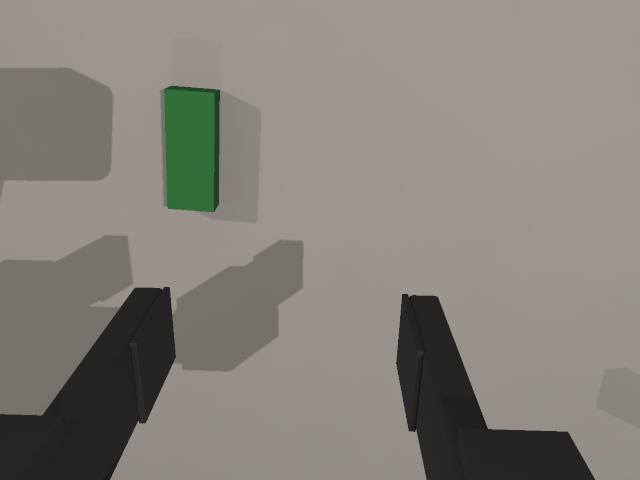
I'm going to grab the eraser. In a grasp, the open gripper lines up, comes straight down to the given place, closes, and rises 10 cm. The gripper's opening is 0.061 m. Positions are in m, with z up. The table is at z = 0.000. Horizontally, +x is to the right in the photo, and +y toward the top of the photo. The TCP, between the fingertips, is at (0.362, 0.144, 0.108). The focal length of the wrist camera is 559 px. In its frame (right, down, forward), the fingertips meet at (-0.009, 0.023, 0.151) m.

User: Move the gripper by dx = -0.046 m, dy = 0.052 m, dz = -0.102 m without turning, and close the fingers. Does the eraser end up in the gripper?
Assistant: Yes.

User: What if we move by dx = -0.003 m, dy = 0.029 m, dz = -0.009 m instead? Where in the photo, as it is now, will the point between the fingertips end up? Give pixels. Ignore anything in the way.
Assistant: (274, 212)

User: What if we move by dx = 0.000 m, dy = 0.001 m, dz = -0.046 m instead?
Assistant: (295, 255)

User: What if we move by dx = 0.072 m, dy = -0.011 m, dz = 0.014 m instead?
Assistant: (570, 396)

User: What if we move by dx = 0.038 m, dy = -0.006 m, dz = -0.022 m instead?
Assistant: (415, 307)
